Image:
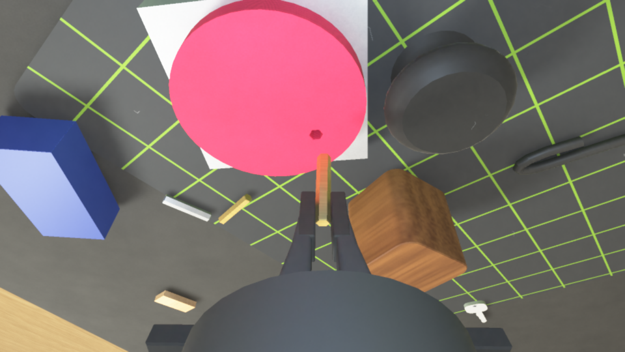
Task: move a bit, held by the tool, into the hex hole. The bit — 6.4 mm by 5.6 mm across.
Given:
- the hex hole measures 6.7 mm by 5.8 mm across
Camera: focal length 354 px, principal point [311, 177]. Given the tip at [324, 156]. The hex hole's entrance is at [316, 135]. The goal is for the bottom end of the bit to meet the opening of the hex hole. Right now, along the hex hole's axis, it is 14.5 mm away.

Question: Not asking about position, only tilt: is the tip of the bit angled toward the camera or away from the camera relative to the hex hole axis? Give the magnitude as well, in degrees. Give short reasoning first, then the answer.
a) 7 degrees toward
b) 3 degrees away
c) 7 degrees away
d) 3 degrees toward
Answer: Tip at [324, 156]
30 mm back along its center line: [322, 214]
If it were straight, that would be at [324, 208]
The difference has a component of 6.0 px away from the camera
At about 1.54 px/mm, that's 6.0 / 1.54 = 3.9 mm
Its tail end leans asin(3.9 / 30) = 7° that way, so its tip points toward the camera
Final answer: a
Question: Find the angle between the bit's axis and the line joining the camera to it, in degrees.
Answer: 51 degrees
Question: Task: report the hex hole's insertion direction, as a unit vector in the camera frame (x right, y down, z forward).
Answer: [0.02, -0.73, 0.69]
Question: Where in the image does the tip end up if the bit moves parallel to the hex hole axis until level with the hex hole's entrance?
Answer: [324, 136]
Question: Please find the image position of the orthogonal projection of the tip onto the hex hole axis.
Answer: [315, 155]
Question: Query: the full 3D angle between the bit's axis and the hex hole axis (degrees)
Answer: 8 degrees
